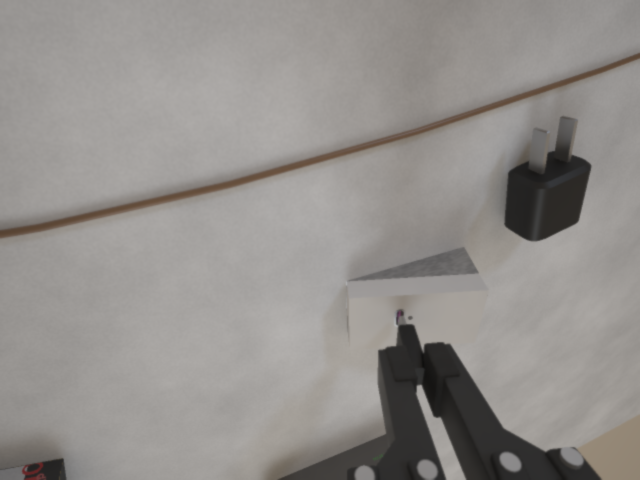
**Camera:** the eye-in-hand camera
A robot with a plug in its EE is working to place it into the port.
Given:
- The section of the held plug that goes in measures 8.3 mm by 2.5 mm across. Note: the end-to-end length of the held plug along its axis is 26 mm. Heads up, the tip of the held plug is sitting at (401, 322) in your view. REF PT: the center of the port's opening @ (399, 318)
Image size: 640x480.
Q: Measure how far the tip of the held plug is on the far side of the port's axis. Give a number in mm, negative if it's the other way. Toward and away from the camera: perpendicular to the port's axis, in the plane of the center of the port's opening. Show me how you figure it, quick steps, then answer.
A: Tip at (401, 322), port at (399, 318)
Gap along the axis ≈ 2.4 mm
Pushed straight in, it lands at (399, 318)
Its miss has a component of 0.0 px farther from the camera
Scale that way ≈ 1.66 px/mm
Offset = 0.0 / 1.66 = 0.0 mm
So: 0.0
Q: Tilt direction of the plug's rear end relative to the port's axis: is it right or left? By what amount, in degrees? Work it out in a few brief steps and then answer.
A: Tip at (401, 322)
20 mm back along its center line: (412, 363)
If it were straight, that would be at (412, 363)
The difference has a component of 0.0 px right
At about 2.77 px/mm, that's 0.0 / 2.77 = 0.0 mm
Its rear end leans asin(0.0 / 20) = 0° that way
So: 0 degrees
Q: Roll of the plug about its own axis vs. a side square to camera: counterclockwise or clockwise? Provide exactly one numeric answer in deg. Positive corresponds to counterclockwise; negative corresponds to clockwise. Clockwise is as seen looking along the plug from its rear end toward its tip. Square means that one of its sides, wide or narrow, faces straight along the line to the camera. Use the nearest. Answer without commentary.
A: -15
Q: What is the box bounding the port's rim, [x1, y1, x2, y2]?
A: [395, 310, 403, 325]
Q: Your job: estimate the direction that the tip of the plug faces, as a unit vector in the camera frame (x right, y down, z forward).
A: [-0.03, -0.55, 0.84]
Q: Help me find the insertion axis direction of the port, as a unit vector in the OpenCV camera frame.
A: [-0.03, -0.55, 0.84]
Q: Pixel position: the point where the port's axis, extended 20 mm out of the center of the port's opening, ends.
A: (411, 358)
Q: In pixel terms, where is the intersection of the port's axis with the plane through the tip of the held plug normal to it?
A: (401, 322)
